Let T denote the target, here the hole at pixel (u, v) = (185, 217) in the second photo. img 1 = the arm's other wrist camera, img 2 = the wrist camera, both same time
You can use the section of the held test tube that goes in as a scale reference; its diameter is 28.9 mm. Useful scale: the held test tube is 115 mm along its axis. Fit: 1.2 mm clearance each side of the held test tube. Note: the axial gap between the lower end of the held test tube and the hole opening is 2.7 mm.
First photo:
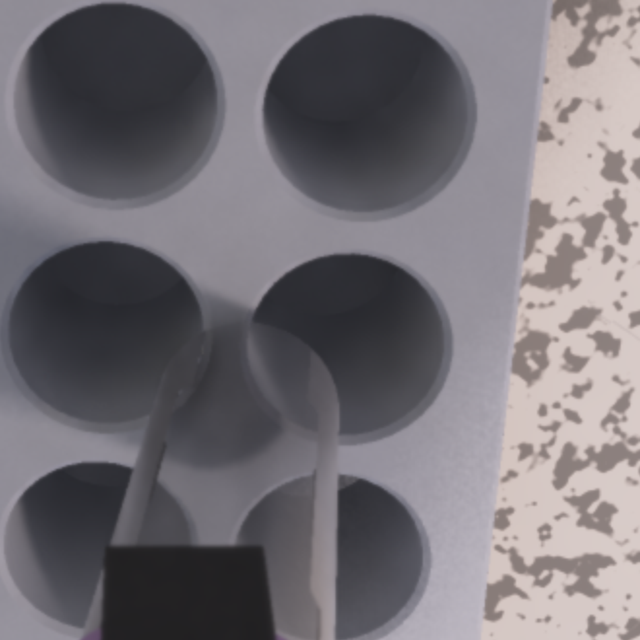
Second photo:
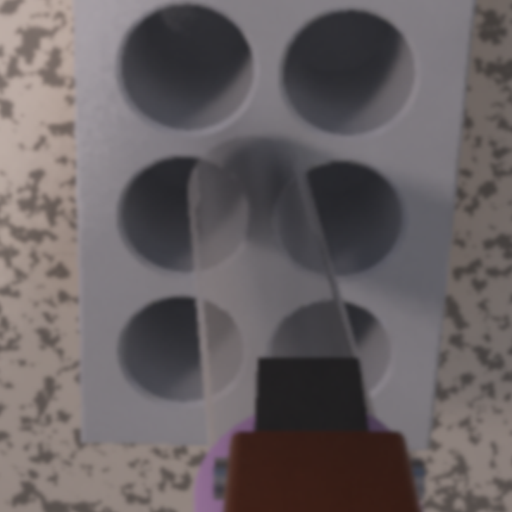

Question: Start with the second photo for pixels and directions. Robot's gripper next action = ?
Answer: Swing the held test tube's rear end 6° left and 4° towards the camera, pivoting on its tip. Move the held test tube 14.6 mm left and 10.3 mm away from the camera. Then slide it straight in.
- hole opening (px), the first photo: [346, 348]
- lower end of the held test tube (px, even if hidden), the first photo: [247, 407]
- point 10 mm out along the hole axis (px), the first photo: [351, 375]
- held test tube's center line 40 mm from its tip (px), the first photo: [230, 514]
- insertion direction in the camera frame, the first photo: [0.02, -0.29, 0.96]
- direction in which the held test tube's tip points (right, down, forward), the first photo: [0.12, -0.21, 0.97]
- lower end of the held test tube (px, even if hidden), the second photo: [247, 188]
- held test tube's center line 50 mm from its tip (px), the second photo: [269, 307]
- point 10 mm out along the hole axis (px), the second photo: [182, 236]
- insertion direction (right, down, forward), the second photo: [-0.02, -0.33, 0.94]
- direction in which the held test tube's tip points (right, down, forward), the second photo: [-0.12, -0.40, 0.91]
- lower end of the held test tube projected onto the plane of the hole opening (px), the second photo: [247, 183]
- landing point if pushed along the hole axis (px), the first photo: [247, 399]
